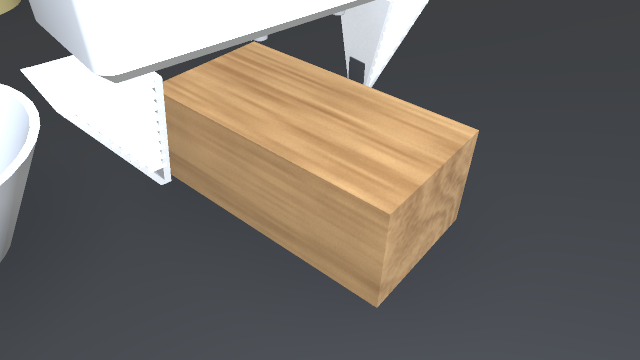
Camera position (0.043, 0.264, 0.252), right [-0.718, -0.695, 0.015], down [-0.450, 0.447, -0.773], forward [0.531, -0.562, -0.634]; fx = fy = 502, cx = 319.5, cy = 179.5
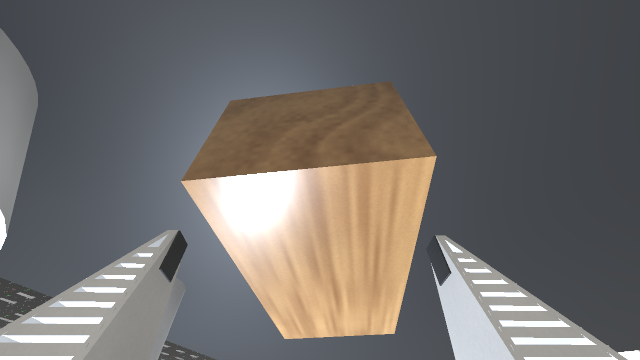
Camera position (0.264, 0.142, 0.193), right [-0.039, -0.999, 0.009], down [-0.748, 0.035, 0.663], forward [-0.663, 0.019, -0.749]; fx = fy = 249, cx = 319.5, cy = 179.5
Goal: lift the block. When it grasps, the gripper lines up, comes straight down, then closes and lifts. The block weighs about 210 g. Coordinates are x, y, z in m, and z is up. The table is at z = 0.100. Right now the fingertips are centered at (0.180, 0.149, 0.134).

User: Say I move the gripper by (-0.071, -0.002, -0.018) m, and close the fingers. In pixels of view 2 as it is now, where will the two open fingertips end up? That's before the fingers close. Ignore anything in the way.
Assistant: (243, 280) and (396, 282)

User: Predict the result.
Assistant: It's held firmly, and lifts cleanly.

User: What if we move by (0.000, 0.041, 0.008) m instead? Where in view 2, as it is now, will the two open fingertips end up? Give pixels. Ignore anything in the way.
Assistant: (66, 259) and (329, 263)

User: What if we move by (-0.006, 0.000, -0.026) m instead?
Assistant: (210, 200) and (409, 204)

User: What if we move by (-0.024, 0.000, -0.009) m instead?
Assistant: (211, 251) and (411, 255)

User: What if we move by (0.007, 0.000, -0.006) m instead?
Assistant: (182, 214) and (429, 219)

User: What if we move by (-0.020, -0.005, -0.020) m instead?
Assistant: (225, 228) and (415, 231)

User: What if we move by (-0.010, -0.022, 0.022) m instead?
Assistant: (232, 305) and (505, 307)
